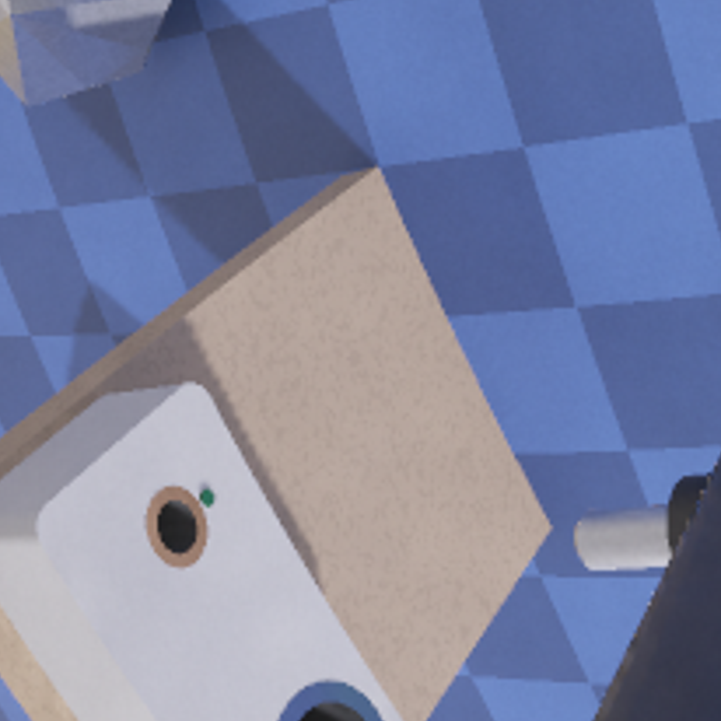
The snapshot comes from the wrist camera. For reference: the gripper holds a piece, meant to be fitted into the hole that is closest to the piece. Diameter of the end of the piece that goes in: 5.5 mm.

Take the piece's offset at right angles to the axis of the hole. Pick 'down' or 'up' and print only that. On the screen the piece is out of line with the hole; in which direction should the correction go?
up
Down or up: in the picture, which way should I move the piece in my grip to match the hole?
up
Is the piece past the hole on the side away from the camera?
Yes
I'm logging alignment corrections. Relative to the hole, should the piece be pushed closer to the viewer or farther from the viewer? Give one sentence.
It should be pushed closer to the viewer.
